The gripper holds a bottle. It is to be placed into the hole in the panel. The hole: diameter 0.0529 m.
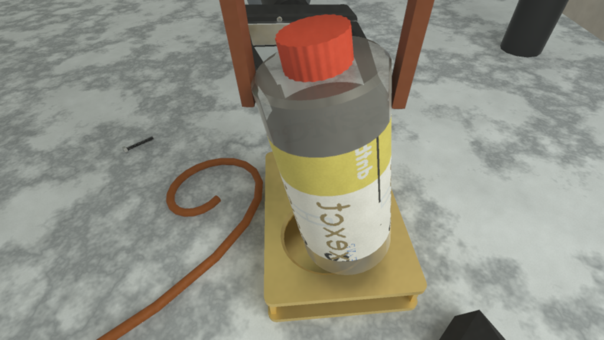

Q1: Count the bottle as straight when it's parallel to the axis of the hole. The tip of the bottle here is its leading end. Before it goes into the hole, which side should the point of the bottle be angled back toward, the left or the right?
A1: It should be angled back toward the left.
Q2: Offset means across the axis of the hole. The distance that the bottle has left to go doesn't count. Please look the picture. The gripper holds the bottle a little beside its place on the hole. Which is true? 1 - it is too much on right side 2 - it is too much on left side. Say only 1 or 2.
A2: 1
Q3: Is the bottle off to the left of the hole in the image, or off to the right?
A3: It's off to the right.
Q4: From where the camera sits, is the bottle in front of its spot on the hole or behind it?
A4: in front
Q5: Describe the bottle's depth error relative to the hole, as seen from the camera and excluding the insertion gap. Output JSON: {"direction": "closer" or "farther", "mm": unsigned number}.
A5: {"direction": "closer", "mm": 7}
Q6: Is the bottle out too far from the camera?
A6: No
